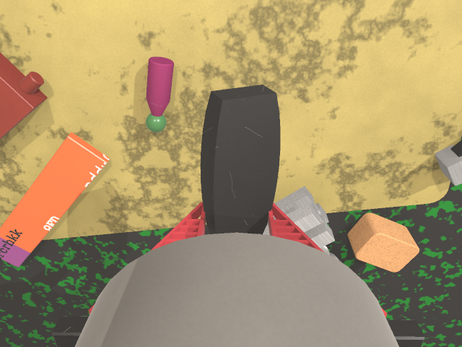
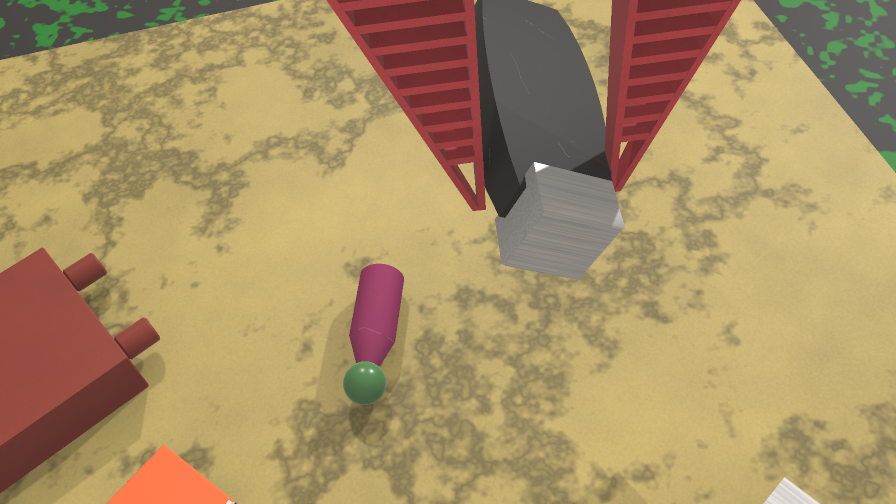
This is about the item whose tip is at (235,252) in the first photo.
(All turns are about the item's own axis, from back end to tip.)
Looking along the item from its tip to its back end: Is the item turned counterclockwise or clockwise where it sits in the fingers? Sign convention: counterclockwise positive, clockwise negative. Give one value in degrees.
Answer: -26.6
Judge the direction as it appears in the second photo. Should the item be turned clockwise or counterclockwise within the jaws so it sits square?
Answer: Counterclockwise
